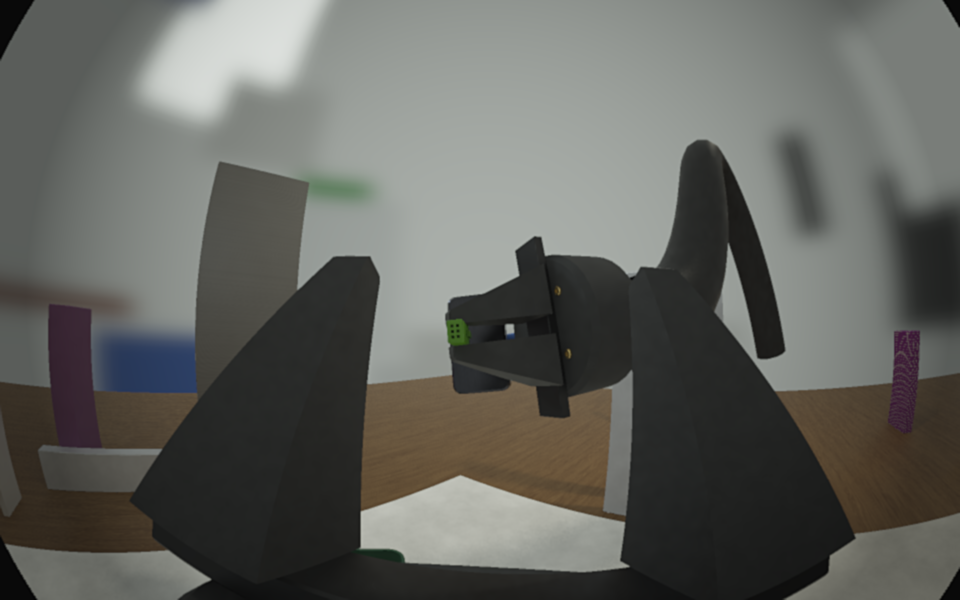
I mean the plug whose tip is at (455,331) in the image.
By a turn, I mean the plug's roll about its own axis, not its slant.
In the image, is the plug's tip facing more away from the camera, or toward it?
toward
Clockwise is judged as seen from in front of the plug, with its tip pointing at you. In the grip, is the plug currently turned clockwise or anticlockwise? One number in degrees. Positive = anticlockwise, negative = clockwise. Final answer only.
-2
